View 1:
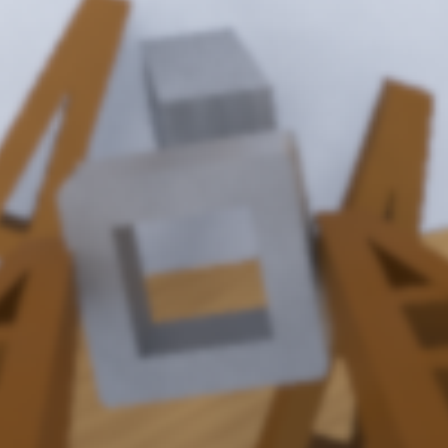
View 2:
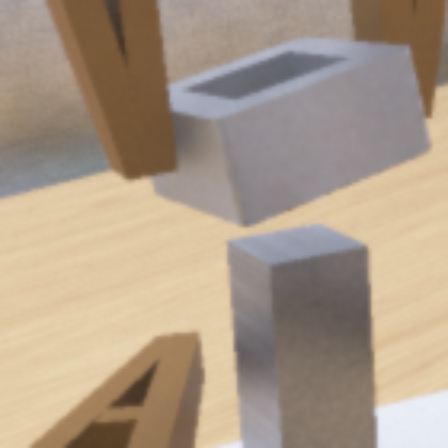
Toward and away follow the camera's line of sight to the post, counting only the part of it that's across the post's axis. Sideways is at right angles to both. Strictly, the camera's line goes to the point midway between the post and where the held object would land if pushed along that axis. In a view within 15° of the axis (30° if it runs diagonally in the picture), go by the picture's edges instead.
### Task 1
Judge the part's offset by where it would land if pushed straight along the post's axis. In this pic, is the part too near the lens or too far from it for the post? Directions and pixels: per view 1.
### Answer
Too far
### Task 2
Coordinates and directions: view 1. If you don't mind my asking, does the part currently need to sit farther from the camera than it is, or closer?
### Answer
closer
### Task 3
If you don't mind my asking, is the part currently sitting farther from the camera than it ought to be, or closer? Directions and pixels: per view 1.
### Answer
farther
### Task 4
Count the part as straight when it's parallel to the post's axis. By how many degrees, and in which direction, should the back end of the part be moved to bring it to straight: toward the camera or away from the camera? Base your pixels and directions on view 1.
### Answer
4°, away from the camera
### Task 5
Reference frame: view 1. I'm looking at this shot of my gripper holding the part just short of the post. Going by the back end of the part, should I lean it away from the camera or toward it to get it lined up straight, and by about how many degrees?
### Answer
Away from the camera, 4°
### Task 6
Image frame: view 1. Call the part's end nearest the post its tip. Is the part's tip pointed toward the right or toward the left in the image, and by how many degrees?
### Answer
Toward the right, 10°
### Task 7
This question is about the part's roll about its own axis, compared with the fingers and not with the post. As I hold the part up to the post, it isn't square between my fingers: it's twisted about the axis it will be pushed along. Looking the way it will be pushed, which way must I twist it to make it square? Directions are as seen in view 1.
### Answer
Clockwise
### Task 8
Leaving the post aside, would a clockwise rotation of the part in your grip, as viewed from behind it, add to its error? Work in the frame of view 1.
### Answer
No
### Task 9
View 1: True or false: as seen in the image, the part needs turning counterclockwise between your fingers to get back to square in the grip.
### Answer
False
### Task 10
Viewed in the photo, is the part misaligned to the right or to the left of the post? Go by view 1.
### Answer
Left
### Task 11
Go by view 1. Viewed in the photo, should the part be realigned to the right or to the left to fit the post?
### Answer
Right
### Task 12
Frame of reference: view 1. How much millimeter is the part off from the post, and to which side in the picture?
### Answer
4.7 mm to the left
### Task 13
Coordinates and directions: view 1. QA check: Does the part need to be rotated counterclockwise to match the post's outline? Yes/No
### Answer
No
